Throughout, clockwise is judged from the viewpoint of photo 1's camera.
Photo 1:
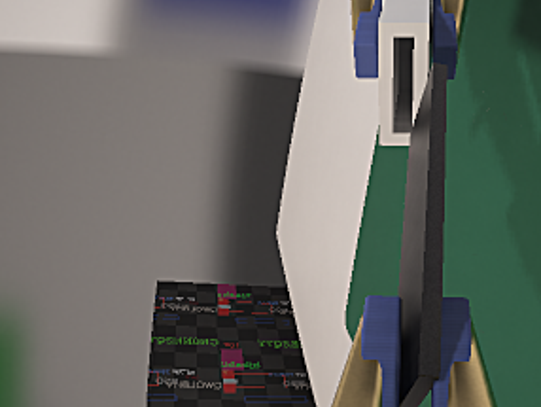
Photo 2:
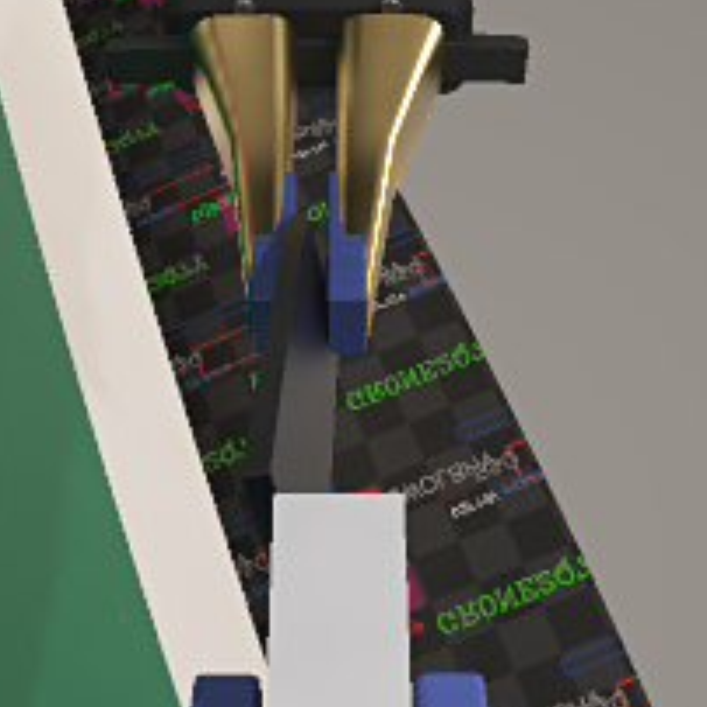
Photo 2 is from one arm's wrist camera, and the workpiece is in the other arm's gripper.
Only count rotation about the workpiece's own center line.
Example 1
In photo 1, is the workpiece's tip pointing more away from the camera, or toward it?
Away
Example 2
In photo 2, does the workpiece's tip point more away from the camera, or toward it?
Toward
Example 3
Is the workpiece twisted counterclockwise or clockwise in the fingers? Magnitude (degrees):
Clockwise, 12°
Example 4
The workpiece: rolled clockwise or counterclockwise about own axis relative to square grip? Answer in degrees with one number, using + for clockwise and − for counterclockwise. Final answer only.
12
